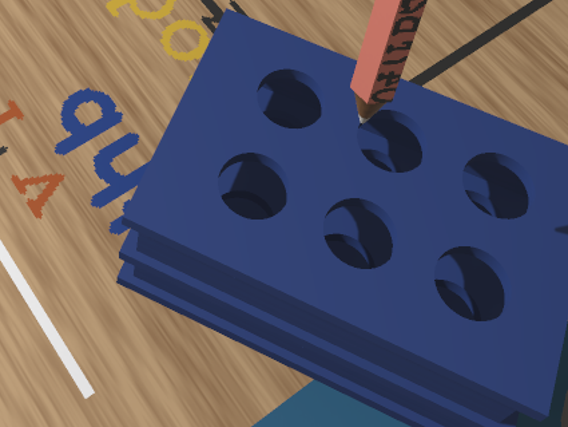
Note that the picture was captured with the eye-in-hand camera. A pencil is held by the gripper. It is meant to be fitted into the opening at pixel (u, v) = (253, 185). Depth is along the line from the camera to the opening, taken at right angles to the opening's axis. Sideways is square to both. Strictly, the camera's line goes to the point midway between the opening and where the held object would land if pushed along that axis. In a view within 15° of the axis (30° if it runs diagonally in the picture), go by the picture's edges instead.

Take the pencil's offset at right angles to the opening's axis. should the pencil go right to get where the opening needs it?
no
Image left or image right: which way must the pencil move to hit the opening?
Image left
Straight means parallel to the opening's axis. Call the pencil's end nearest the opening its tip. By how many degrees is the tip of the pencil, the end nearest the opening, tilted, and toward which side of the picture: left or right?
4° to the right
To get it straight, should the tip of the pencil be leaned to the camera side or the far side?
Lean it 5° to the far side.
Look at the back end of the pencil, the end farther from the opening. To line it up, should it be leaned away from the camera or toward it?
Toward it
